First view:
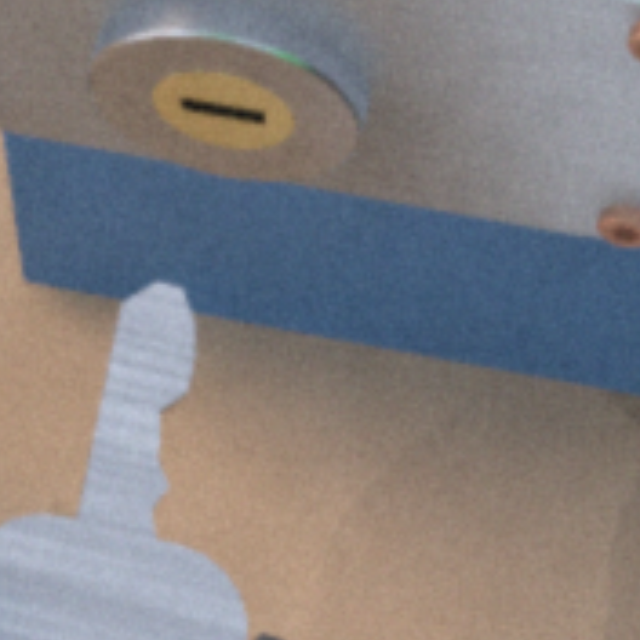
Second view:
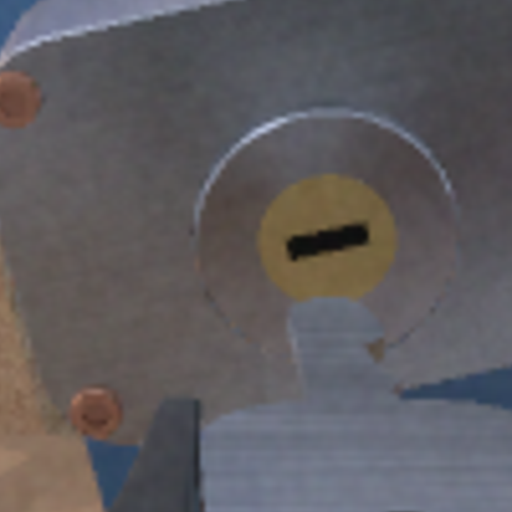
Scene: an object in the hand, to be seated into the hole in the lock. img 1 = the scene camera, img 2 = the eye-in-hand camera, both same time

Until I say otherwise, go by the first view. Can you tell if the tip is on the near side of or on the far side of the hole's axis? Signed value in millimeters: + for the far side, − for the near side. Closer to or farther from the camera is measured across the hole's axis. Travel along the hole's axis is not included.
-0.7
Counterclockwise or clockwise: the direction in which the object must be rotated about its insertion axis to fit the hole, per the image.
counterclockwise
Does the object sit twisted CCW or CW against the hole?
It sits twisted 13.6° CW.
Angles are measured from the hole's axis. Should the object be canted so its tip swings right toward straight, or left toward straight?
Right
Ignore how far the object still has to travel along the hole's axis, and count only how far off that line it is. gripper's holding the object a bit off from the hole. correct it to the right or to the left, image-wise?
to the right
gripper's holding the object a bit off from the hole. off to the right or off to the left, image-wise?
to the left
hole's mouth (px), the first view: [223, 110]
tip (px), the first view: [167, 289]
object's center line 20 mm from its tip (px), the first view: [128, 483]
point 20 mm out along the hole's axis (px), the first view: [178, 290]
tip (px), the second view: [329, 307]
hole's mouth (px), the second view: [327, 241]
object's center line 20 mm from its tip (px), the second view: [356, 393]
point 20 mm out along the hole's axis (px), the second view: [341, 311]
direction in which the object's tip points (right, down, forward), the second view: [-0.04, -0.23, 0.97]
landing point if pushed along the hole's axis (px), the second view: [317, 235]
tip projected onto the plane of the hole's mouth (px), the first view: [214, 104]
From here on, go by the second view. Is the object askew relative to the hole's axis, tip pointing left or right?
left
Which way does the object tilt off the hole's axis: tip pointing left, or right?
left
